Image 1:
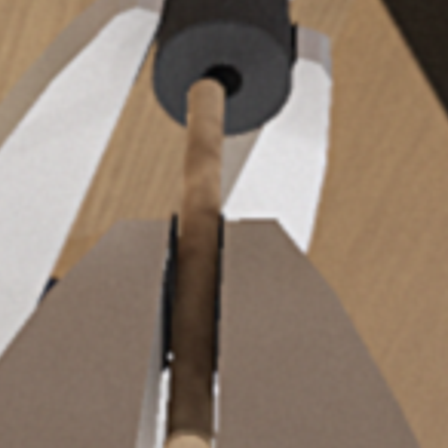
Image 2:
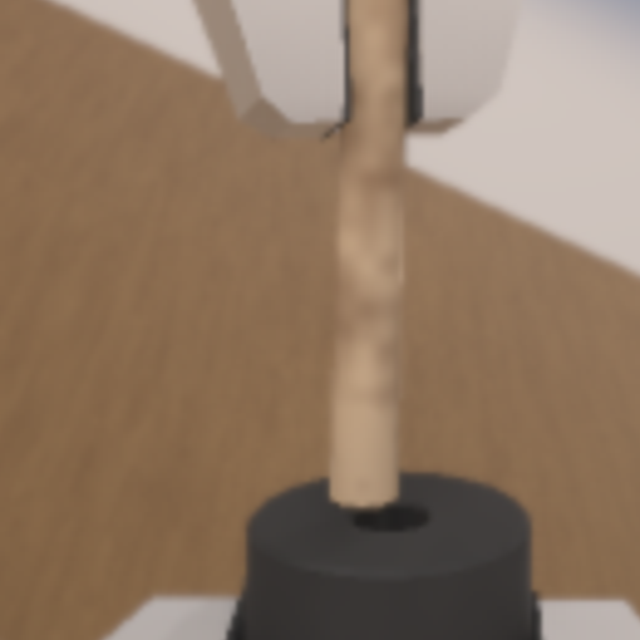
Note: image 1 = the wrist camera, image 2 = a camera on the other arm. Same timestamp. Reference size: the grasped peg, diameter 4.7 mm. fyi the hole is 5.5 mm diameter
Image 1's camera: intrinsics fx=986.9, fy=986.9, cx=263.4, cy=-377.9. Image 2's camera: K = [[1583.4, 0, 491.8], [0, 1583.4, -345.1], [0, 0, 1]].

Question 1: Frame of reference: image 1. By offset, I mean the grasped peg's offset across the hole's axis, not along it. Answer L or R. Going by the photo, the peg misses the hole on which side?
L
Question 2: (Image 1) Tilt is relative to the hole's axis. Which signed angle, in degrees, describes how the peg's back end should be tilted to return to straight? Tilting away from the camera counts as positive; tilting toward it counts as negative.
+2°
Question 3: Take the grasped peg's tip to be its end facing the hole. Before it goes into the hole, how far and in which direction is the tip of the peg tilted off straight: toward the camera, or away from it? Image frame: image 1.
2° away from the camera
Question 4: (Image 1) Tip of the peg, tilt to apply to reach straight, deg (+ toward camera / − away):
2°
